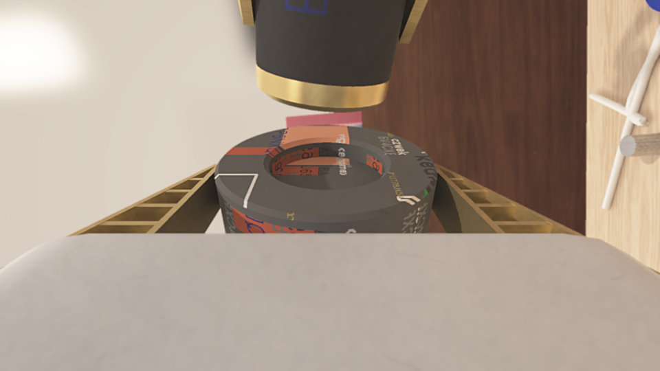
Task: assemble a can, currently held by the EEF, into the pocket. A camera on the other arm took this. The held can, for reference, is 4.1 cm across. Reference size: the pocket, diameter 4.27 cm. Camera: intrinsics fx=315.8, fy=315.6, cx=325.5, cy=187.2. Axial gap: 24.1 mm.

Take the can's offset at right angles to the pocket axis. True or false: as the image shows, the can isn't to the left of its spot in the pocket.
False
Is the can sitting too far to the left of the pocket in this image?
Yes
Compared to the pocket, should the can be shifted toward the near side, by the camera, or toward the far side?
Toward the far side, 2 mm.
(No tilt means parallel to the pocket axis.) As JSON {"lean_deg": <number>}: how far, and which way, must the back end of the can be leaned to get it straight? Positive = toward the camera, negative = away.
{"lean_deg": -3}
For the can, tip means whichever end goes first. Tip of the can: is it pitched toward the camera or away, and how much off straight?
Away, 3°
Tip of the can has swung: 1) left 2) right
1
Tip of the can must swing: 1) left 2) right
2
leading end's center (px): [321, 92]
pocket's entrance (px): [327, 159]
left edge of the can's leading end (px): [263, 86]
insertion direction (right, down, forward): [0.00, 0.87, 0.49]
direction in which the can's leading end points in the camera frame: [-0.11, 0.84, 0.53]
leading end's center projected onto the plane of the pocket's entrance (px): [321, 161]
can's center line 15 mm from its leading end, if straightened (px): [321, 41]
